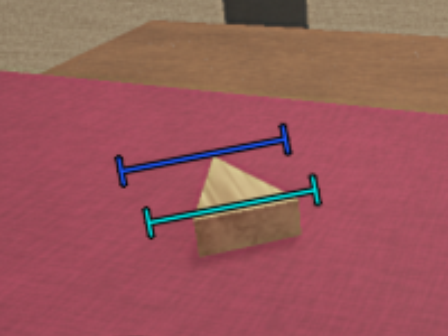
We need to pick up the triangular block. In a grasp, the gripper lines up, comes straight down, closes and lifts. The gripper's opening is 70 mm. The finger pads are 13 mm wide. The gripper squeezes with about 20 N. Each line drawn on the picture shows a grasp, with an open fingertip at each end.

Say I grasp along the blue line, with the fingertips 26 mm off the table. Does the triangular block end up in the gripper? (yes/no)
no
